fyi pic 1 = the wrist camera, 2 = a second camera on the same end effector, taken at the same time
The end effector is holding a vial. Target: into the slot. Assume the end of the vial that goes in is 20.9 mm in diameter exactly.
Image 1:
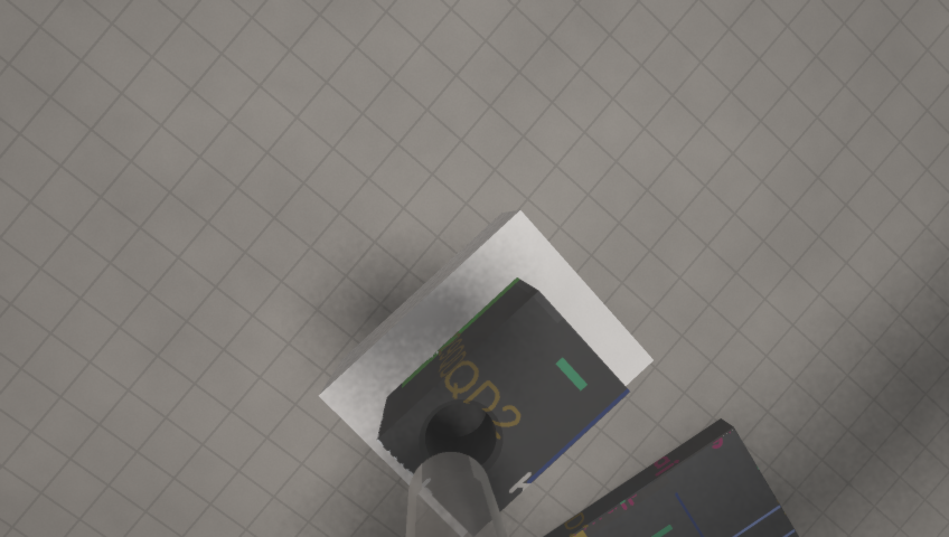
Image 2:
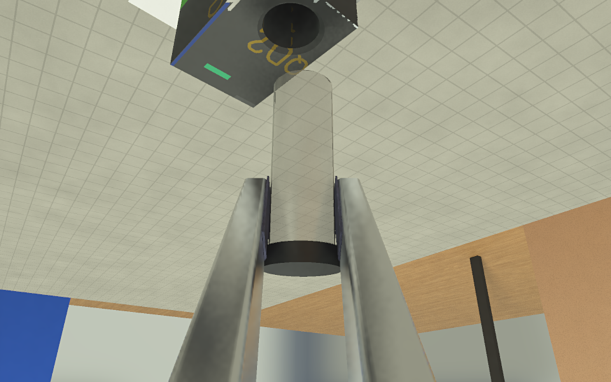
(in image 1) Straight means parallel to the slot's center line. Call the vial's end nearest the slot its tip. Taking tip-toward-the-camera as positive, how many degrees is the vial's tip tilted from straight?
-6 degrees
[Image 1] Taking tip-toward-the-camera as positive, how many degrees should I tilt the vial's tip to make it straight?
6 degrees
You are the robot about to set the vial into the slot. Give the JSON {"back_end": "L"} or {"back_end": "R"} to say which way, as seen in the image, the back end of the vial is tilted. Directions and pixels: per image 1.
{"back_end": "R"}
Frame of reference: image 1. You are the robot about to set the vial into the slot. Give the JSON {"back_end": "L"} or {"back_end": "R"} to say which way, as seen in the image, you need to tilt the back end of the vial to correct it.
{"back_end": "L"}
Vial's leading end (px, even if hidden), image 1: [449, 491]
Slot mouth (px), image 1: [461, 440]
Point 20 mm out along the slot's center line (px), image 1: [465, 470]
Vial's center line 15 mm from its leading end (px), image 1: [453, 518]
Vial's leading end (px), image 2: [303, 85]
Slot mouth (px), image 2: [291, 30]
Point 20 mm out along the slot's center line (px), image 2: [290, 69]
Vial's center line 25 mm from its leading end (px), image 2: [302, 148]
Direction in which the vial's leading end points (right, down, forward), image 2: [0.01, -0.94, 0.34]
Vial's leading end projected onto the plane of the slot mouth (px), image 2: [303, 27]
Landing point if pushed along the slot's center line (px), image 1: [445, 443]
